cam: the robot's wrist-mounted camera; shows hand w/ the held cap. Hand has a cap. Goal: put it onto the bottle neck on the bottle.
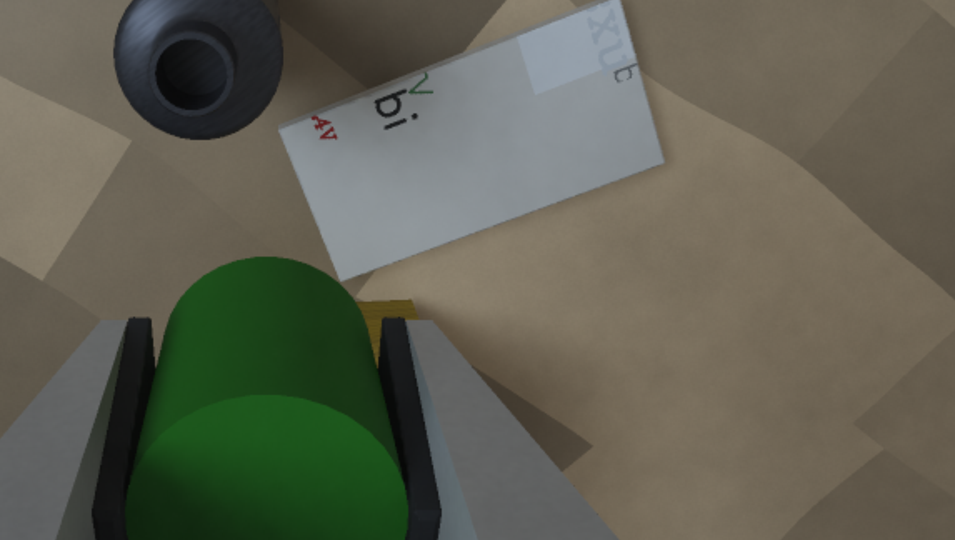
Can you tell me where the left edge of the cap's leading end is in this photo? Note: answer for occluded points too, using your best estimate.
(163, 351)
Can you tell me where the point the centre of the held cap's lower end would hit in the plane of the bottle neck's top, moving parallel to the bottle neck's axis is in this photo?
(266, 164)
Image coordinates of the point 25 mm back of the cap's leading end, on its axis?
(266, 504)
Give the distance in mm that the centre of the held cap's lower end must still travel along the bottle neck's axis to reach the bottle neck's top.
Can't tell exactly from nearly end-on: about 62 to 79 mm. A side view would settle it.
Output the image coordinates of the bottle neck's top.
(191, 75)
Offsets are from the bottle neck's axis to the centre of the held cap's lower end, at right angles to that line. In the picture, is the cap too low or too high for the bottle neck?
It's too low in the picture.
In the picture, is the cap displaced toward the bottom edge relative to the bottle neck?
Yes
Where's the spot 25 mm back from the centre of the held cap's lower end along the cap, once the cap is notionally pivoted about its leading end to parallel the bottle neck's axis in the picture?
(266, 504)
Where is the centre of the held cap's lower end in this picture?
(266, 351)
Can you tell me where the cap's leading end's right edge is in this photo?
(369, 351)
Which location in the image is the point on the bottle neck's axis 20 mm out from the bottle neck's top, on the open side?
(180, 100)
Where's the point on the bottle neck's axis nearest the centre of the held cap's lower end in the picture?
(136, 207)
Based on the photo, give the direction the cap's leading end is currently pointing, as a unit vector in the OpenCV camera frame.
[0.00, -0.32, 0.95]
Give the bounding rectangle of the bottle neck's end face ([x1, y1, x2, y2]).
[147, 30, 235, 117]
